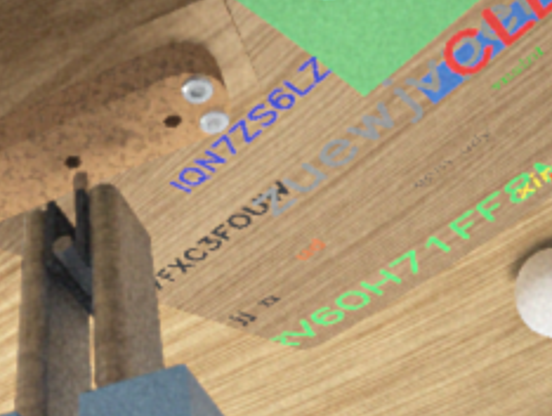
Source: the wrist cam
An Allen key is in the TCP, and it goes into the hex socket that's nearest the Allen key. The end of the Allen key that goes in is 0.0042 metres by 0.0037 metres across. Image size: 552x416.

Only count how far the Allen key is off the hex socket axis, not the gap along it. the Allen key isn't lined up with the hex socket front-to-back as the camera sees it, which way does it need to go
back, away from the camera
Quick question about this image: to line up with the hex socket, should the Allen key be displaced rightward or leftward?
It should be displaced leftward.
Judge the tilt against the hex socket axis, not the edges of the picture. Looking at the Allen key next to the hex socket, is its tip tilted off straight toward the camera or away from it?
Its tip is tilted off away from the camera.
